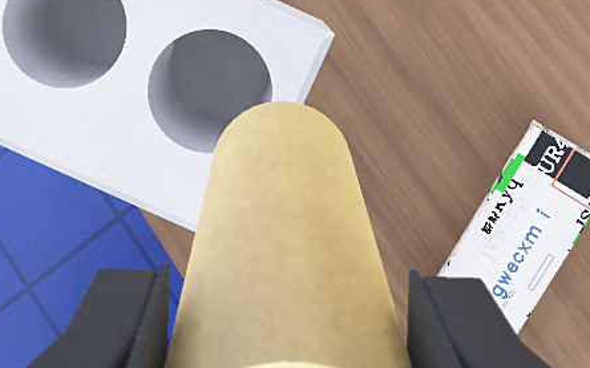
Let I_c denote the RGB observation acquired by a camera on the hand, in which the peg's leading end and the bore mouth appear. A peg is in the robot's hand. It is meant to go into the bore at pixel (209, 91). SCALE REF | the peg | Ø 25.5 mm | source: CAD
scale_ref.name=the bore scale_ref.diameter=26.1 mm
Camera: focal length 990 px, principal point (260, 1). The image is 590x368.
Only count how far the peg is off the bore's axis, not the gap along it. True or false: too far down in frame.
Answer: True
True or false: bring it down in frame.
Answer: False
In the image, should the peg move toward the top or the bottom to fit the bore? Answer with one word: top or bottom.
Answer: top
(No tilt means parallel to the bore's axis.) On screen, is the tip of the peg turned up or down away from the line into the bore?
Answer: up
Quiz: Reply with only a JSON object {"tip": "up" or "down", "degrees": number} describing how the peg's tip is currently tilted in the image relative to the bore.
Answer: {"tip": "up", "degrees": 4}
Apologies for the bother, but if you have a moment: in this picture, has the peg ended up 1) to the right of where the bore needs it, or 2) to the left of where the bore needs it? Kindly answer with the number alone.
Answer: 1
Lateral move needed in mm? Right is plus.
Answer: -15 mm
